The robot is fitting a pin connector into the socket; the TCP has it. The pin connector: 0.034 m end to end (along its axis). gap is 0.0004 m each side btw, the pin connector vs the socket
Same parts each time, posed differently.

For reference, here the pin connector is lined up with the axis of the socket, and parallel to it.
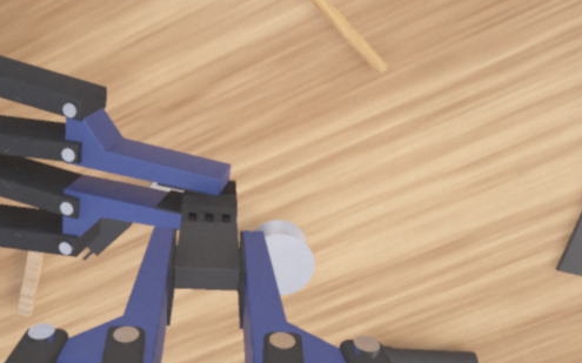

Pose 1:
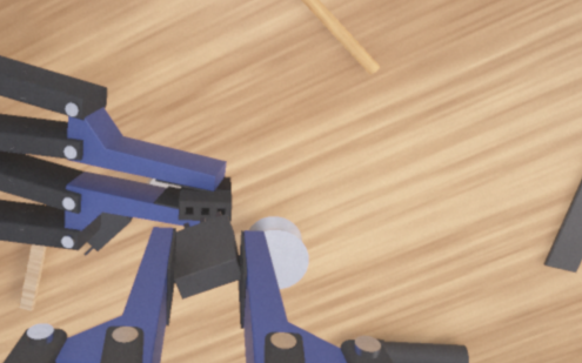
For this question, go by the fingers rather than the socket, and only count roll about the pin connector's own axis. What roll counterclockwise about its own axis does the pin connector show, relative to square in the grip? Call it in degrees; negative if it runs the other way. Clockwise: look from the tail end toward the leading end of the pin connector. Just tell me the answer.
21

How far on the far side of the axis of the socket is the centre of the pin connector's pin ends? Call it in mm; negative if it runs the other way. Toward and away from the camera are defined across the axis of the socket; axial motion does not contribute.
-2.0
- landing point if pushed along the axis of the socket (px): (203, 206)

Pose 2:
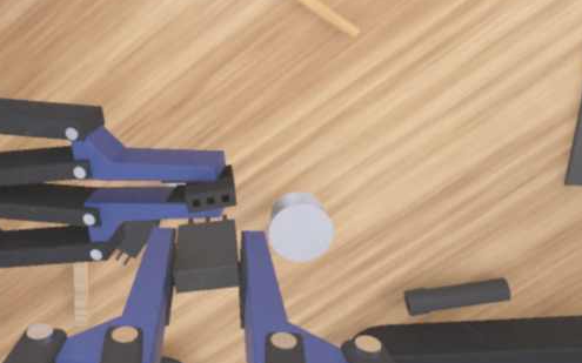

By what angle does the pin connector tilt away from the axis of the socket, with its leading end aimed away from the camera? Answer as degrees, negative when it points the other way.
0

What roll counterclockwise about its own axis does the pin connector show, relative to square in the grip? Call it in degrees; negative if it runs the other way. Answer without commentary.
9

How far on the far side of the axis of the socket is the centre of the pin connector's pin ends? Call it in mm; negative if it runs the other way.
-4.9
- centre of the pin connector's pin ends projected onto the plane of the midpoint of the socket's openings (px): (208, 188)

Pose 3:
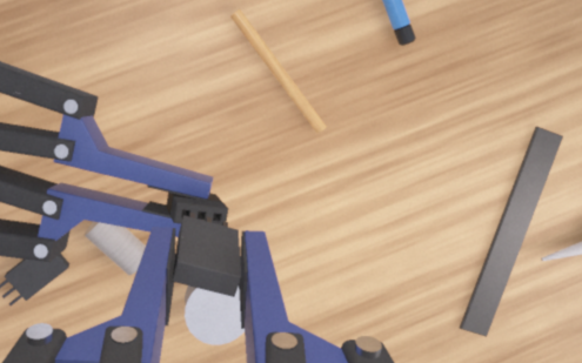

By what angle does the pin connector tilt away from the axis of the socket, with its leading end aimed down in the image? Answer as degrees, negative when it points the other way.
-11

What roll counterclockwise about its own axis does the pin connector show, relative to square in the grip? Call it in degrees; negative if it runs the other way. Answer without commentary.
-14

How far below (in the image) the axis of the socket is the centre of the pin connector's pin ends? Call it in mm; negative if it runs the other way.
-1.4
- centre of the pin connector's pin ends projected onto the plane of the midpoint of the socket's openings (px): (203, 211)

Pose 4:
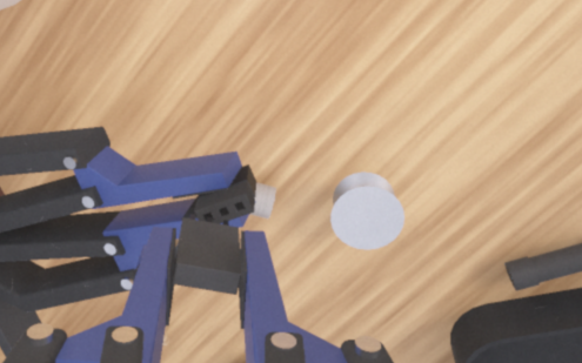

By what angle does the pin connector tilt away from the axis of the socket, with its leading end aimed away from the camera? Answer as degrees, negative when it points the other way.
3

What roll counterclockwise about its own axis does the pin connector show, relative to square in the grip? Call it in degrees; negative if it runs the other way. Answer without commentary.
-8

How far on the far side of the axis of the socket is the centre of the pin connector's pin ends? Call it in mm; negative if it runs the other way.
2.7
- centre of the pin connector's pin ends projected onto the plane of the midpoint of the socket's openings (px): (209, 217)

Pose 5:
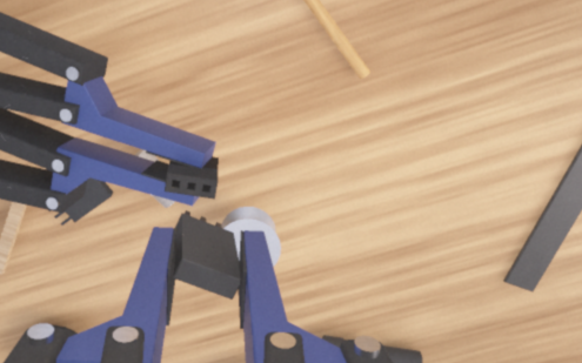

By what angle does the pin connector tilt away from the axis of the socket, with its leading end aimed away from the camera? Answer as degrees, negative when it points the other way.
0

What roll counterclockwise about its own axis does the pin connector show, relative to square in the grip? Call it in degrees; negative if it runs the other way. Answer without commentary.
-22

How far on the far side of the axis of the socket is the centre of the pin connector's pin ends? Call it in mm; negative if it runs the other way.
2.7
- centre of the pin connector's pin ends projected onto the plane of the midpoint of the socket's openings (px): (204, 195)

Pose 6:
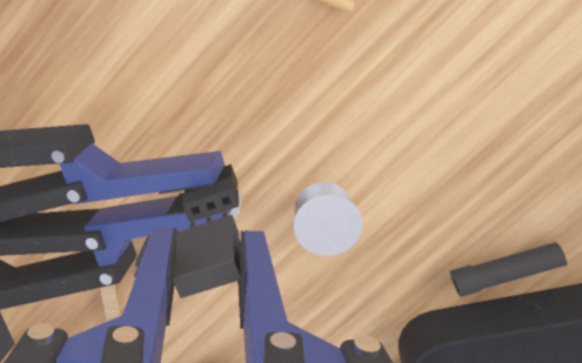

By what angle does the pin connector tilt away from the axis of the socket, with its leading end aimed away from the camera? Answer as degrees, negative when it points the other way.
0

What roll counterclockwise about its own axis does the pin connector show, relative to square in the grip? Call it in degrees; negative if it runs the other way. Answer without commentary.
22

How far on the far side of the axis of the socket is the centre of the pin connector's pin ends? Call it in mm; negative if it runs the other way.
-0.1
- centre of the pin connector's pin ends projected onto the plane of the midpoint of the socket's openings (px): (210, 205)

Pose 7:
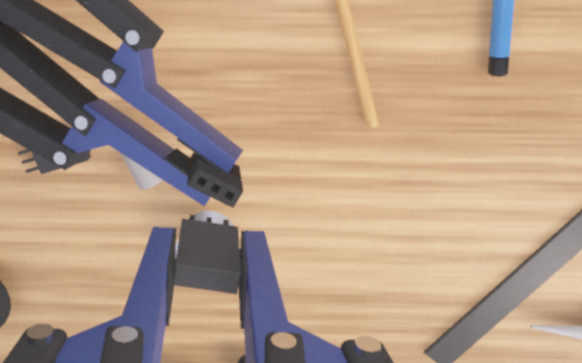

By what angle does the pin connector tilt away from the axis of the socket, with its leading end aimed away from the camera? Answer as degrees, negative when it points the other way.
1

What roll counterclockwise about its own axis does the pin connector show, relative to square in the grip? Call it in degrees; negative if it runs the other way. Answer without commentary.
-7

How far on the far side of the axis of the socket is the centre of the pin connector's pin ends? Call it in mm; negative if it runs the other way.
4.2
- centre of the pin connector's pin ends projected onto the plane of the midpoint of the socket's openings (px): (208, 201)
